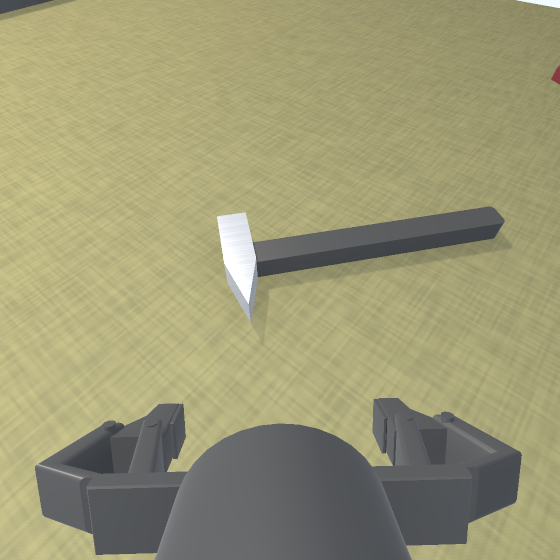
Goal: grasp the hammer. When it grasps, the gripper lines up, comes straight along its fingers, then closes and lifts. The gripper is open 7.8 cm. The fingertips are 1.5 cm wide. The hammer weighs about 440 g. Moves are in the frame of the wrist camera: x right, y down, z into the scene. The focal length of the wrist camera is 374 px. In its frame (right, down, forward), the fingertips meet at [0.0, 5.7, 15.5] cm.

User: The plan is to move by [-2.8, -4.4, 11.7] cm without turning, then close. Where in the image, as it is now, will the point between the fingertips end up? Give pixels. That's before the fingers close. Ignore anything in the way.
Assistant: [241, 297]

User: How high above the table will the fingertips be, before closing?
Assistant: 2.2 cm

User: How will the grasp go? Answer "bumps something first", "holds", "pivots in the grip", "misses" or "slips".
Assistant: pivots in the grip
